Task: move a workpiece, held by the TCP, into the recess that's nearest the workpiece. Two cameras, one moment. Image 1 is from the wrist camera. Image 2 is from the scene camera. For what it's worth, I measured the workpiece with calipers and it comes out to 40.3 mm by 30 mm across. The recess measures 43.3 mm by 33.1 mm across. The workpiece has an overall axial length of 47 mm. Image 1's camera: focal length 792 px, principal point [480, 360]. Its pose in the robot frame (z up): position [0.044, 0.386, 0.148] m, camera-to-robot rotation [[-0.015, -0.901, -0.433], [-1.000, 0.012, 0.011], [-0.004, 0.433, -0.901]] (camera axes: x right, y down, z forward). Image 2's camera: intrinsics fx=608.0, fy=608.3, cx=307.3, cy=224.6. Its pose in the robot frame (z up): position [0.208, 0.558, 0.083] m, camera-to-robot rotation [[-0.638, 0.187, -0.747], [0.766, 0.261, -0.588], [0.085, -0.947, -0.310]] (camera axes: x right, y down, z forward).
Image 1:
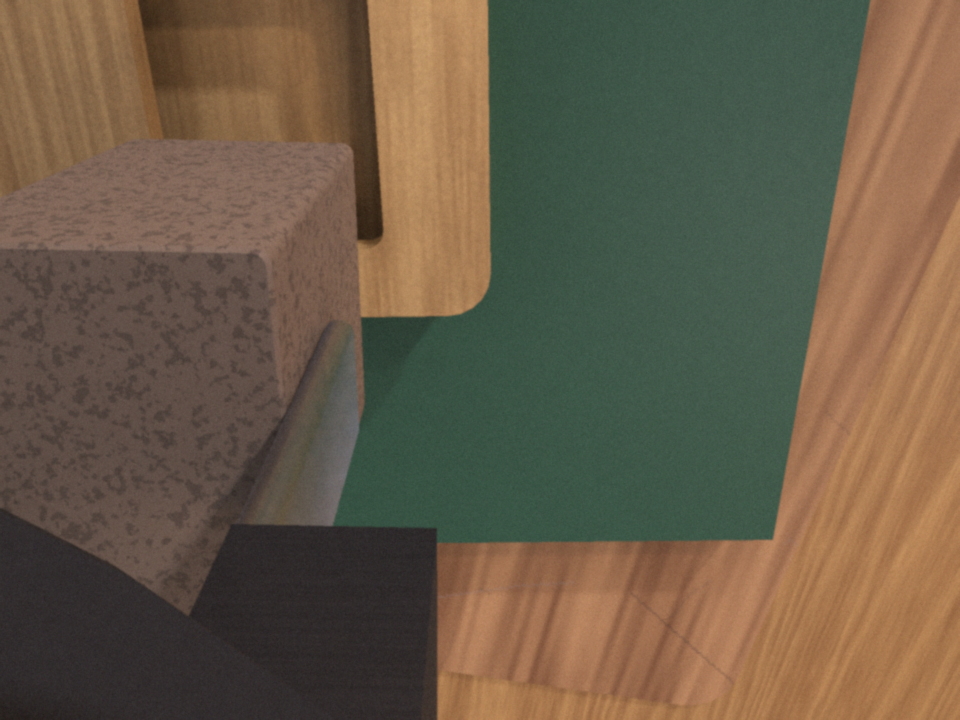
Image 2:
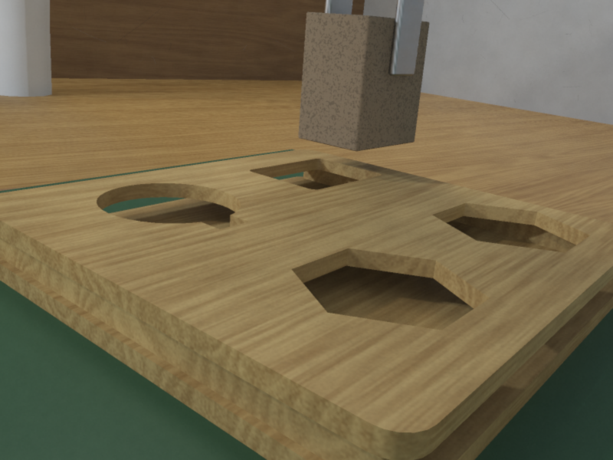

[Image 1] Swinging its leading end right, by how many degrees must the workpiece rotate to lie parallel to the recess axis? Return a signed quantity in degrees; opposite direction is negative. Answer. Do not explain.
+1
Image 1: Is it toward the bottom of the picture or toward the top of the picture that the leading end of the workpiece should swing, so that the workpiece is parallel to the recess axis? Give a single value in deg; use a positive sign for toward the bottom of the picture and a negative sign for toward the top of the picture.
0
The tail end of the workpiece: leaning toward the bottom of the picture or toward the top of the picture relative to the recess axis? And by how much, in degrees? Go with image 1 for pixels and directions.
0 degrees
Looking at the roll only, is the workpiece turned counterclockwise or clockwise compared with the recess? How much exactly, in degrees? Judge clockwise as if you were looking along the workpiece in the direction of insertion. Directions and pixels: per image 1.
2 degrees clockwise
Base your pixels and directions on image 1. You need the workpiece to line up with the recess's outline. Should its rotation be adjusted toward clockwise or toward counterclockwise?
It should be adjusted toward counterclockwise.
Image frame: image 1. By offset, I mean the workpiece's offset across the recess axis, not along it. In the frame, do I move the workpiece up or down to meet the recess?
up
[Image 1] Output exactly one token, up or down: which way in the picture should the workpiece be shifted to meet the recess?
up
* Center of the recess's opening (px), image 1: [259, 104]
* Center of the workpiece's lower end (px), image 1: [254, 284]
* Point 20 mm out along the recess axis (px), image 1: [216, 128]
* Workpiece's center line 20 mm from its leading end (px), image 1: [212, 340]
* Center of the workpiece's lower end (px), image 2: [357, 140]
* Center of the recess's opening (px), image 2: [317, 172]
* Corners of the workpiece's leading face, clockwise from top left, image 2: [296, 137], [358, 130], [415, 142], [356, 151]
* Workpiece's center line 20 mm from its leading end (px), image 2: [362, 89]
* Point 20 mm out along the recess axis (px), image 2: [322, 120]
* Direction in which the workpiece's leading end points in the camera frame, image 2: [-0.07, 0.95, 0.31]
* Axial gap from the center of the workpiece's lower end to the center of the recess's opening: 0.0108 m
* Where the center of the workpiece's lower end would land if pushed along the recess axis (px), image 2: [354, 166]
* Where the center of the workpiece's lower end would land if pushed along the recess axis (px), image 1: [272, 260]
